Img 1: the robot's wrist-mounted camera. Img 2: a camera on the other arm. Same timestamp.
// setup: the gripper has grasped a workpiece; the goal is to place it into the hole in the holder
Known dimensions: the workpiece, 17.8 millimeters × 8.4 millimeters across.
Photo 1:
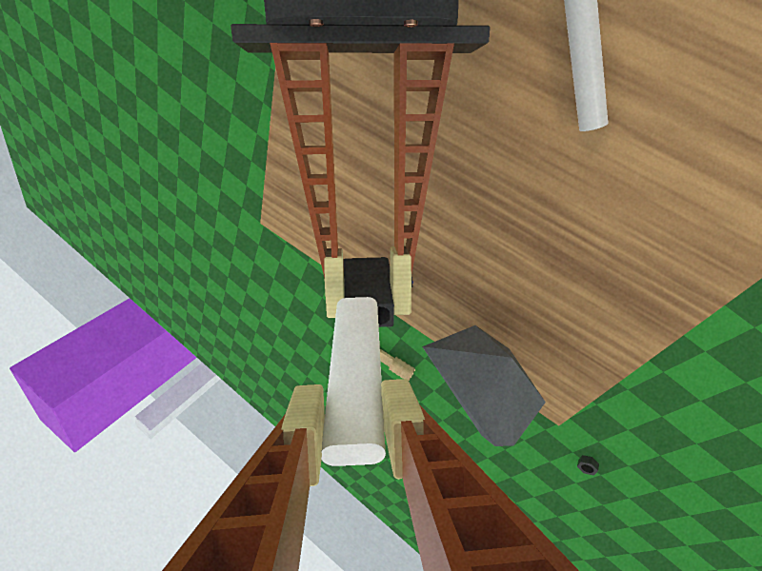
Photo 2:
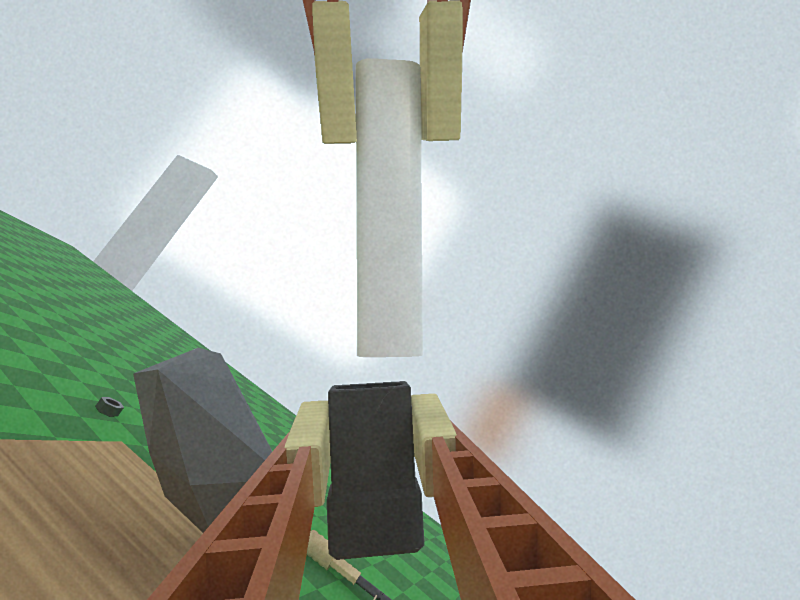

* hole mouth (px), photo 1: [369, 316]
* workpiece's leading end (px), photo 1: [357, 305]
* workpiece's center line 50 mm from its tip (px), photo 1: [354, 384]
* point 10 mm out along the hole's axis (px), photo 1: [370, 329]
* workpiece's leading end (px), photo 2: [390, 355]
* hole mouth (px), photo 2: [369, 385]
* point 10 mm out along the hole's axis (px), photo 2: [367, 351]
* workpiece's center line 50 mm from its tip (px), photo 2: [389, 170]
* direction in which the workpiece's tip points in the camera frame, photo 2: [0.01, 1.00, -0.02]
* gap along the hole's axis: 9.2 mm
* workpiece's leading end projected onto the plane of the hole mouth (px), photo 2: [391, 389]
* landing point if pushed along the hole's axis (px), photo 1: [356, 294]
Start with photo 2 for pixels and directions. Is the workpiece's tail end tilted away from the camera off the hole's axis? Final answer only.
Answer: no
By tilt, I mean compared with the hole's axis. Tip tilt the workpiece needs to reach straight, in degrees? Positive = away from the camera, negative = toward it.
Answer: -3°
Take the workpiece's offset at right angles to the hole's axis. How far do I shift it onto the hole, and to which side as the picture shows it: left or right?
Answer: 6.2 mm to the left
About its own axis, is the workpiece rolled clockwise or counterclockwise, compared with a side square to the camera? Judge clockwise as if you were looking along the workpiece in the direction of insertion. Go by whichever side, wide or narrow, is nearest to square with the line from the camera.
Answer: counterclockwise
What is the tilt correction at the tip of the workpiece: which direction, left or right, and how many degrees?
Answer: Right, 2°
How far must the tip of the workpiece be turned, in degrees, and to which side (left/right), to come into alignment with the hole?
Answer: 2 degrees, right
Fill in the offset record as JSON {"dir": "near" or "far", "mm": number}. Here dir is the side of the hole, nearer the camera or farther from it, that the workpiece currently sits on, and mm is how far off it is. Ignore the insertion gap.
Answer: {"dir": "near", "mm": 12.8}
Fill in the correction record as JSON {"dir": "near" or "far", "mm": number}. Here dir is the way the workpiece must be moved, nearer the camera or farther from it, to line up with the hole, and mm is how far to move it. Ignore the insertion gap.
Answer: {"dir": "far", "mm": 12.8}
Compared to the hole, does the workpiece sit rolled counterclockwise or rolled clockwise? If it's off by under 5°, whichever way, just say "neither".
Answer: neither
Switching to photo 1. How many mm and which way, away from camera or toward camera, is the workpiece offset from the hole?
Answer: 13.2 mm toward the camera.
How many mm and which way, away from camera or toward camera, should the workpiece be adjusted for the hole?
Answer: 13.2 mm away from the camera.
